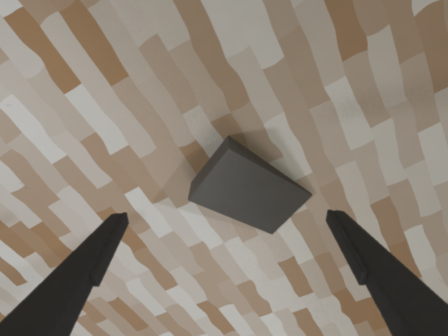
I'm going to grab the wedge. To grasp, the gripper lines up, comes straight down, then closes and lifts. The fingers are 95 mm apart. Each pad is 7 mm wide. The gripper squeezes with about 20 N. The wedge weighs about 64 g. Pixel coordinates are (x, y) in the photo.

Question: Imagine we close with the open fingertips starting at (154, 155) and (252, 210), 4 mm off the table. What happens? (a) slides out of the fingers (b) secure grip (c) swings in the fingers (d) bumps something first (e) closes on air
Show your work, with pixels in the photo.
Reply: Way in: a finger hits the wedge at (256, 212).
Answer: d
